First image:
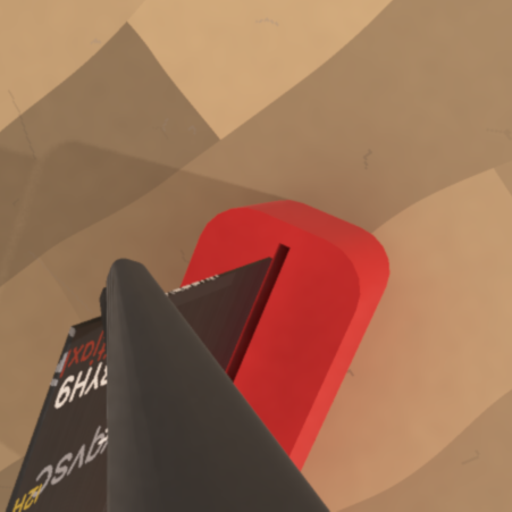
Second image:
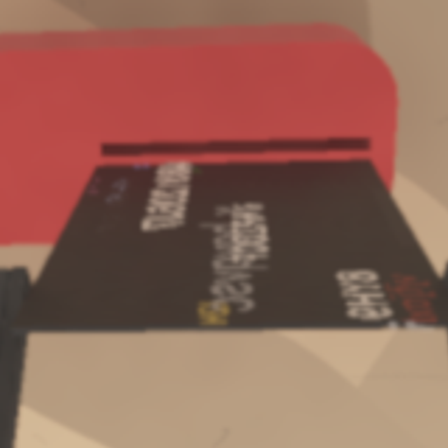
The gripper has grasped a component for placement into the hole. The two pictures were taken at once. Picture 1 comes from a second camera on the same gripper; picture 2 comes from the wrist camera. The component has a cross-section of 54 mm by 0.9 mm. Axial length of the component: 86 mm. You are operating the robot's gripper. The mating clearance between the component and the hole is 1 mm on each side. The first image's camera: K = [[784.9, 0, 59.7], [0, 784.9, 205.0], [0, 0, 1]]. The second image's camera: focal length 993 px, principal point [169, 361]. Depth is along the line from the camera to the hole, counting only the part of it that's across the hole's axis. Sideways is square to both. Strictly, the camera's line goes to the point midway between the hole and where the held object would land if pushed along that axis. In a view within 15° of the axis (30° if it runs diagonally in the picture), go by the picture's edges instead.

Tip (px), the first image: [228, 360]
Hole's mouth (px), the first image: [241, 347]
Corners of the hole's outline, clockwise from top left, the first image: [279, 242], [290, 247], [206, 445], [197, 439]
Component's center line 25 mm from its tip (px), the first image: [185, 387]
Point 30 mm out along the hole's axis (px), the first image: [194, 376]
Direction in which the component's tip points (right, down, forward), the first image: [0.54, -0.05, 0.84]
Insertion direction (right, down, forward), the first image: [0.54, -0.06, 0.84]
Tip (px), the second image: [232, 163]
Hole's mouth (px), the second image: [234, 147]
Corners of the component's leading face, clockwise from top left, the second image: [103, 164], [363, 158], [363, 162], [103, 168]
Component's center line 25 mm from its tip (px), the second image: [232, 196]
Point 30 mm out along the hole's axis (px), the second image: [234, 182]
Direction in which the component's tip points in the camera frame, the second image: [0.05, -0.41, 0.91]
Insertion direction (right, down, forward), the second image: [0.06, -0.41, 0.91]
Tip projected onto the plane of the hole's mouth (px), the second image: [232, 151]
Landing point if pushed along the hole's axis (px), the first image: [244, 350]
